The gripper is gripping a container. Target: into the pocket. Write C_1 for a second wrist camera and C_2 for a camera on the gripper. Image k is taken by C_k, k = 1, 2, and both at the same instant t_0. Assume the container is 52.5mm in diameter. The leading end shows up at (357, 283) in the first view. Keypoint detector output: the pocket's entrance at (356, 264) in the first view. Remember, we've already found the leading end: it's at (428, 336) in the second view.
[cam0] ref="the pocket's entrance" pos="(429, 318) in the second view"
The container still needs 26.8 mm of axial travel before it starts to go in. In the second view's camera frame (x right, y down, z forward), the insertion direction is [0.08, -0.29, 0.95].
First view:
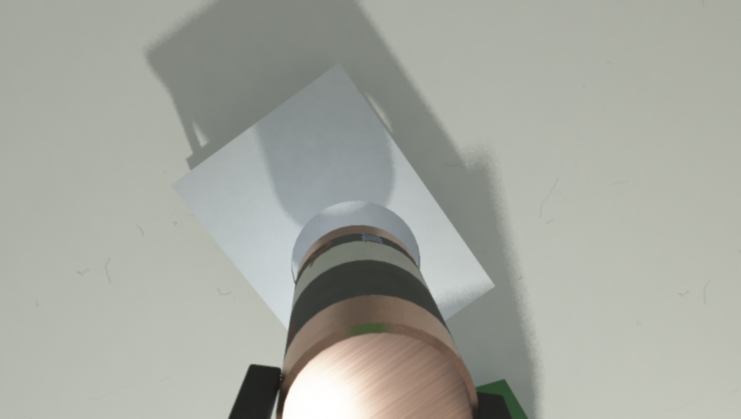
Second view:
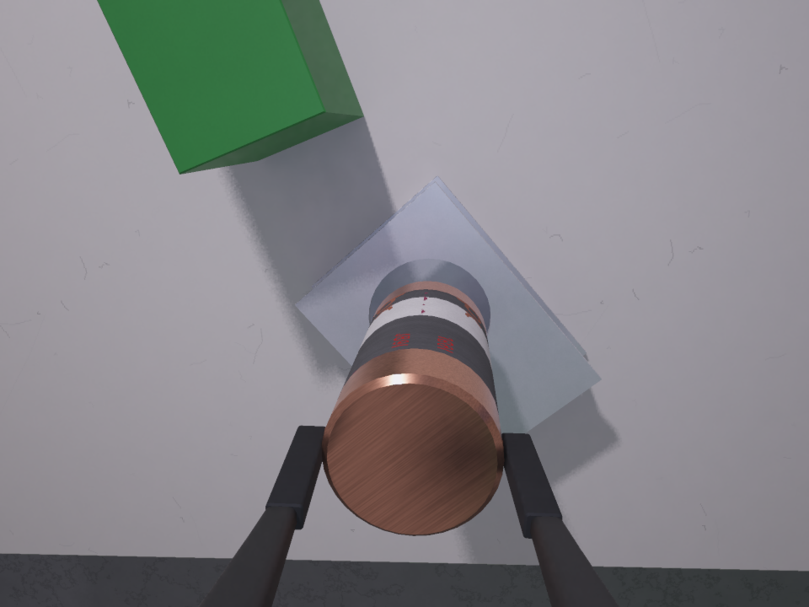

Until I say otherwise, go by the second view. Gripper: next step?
It's lined up and straight, so guide it straight in.
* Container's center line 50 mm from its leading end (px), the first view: (364, 330)
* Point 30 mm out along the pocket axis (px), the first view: (359, 285)
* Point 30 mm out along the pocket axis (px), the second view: (426, 339)
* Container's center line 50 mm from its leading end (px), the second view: (422, 380)
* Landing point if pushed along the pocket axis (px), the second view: (430, 318)
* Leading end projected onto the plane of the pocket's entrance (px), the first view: (354, 264)
